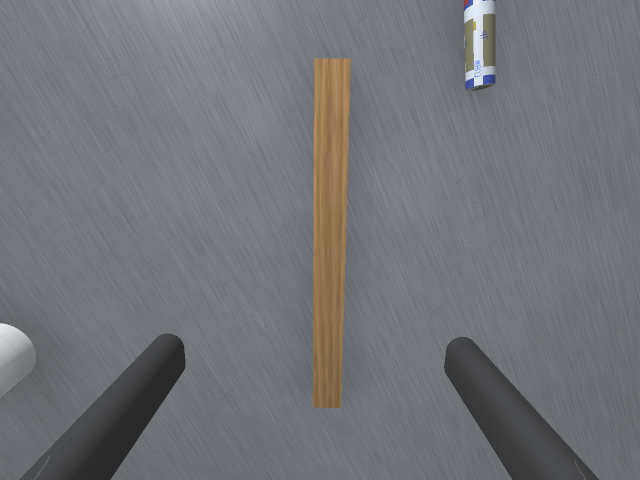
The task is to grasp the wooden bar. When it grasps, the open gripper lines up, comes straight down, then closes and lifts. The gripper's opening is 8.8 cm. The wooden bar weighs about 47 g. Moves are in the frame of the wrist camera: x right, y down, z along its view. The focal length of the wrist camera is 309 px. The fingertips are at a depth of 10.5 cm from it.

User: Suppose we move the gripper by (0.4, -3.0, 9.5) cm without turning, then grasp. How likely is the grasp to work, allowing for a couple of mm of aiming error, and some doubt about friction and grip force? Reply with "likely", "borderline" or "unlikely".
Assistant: borderline
